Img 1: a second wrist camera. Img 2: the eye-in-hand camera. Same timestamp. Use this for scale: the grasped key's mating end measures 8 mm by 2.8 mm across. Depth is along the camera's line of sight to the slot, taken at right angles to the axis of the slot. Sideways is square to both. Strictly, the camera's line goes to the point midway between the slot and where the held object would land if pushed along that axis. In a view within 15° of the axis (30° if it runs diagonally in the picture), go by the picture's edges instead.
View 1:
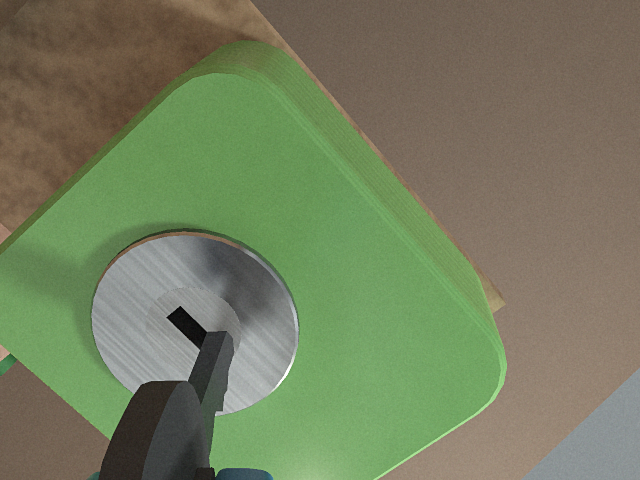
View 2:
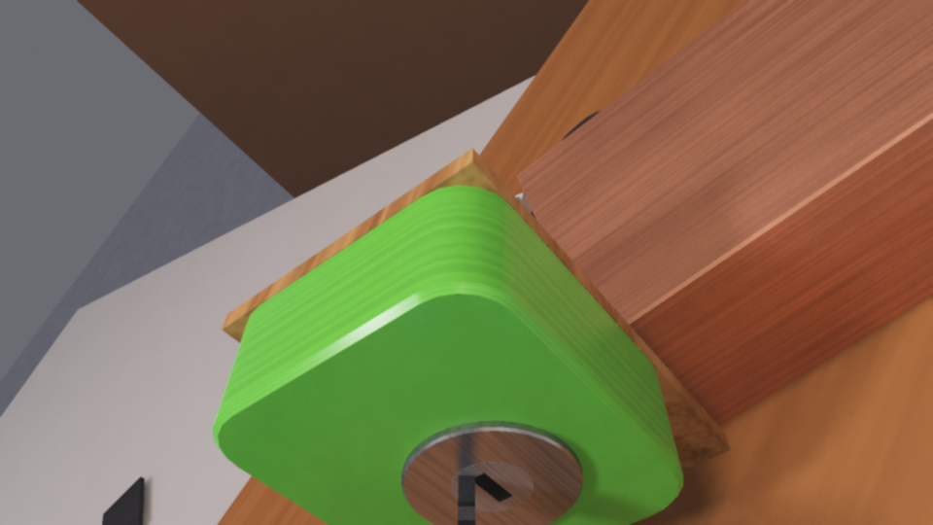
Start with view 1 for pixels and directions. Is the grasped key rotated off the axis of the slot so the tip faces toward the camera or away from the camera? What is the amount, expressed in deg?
0 degrees

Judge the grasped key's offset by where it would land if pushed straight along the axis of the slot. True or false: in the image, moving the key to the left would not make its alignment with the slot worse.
True

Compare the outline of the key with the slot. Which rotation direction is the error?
Clockwise

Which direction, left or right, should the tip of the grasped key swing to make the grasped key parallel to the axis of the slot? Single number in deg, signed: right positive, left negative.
0

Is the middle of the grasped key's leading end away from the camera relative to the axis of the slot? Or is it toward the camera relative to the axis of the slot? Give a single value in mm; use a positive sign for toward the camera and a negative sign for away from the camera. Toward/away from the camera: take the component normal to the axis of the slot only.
-0.4
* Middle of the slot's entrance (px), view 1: [193, 330]
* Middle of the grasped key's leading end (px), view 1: [224, 345]
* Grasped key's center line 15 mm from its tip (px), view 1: [203, 405]
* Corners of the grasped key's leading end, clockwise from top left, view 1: [213, 338], [232, 337], [234, 352], [215, 352]
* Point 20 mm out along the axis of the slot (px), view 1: [157, 413]
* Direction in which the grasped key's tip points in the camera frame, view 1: [0.05, -0.38, 0.92]
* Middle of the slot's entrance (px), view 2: [492, 487]
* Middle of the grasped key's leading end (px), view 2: [466, 479]
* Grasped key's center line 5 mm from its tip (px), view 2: [466, 506]
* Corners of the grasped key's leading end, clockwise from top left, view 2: [458, 475], [474, 475], [474, 484], [458, 484]
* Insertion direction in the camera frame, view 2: [0.00, -0.63, 0.78]
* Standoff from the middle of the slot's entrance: 0.1 mm
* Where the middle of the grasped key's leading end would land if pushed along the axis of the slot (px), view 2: [466, 478]
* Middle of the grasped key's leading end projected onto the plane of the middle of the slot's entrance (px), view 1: [224, 344]

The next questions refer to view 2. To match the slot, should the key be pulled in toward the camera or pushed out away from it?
Pushed out

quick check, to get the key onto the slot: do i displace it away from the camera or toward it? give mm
away from the camera, 2.5 mm

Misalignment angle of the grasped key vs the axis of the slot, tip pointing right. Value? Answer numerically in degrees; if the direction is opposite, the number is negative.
0
